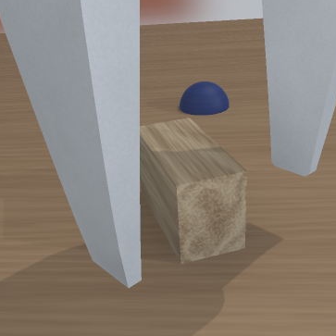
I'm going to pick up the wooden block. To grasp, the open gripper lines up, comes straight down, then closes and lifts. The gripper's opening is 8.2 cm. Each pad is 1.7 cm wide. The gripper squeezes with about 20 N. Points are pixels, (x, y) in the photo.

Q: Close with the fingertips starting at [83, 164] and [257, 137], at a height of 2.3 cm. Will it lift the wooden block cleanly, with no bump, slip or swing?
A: Yes
